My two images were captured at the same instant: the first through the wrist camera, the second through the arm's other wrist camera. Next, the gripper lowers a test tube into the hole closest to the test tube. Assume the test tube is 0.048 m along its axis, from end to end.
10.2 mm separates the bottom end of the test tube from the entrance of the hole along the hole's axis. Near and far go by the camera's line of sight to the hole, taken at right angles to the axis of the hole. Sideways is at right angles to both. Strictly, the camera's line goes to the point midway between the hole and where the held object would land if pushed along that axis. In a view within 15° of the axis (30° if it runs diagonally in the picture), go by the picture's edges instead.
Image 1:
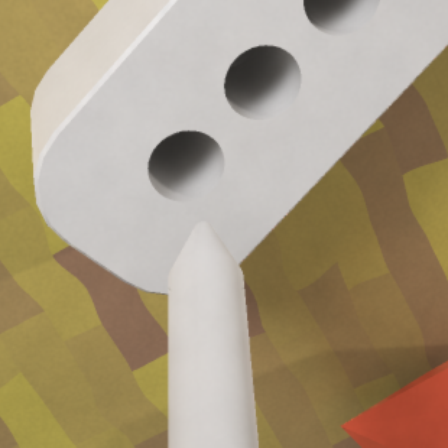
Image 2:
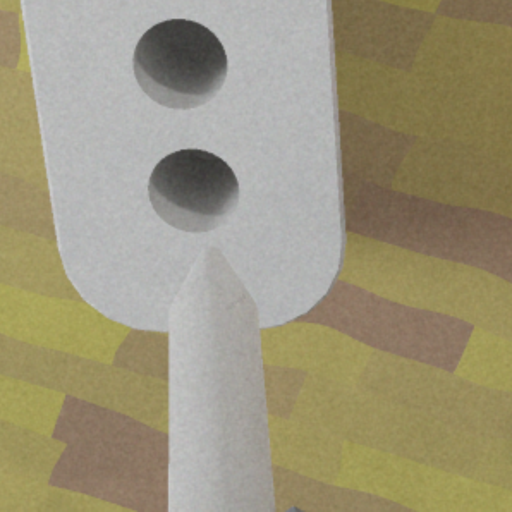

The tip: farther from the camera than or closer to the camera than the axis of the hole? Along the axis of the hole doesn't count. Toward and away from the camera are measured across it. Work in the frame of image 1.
farther

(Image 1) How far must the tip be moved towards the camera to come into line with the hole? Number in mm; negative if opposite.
+3.5

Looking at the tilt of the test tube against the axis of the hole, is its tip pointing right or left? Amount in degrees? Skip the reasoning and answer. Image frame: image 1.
15 degrees right

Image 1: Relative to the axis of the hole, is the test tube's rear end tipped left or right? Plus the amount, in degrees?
15 degrees left

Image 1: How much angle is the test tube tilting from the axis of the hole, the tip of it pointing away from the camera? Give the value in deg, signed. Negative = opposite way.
-13
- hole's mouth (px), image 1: (186, 166)
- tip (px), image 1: (203, 228)
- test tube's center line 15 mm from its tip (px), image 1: (208, 328)
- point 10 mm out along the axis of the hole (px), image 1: (201, 201)
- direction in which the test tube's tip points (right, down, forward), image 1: [0.00, -0.59, 0.81]
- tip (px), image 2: (210, 253)
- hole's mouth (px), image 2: (193, 191)
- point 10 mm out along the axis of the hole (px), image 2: (183, 231)
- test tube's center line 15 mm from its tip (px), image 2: (216, 373)
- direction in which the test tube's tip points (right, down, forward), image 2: [0.00, -0.59, 0.81]
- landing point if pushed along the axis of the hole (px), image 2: (218, 210)
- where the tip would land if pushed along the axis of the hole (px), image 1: (188, 190)
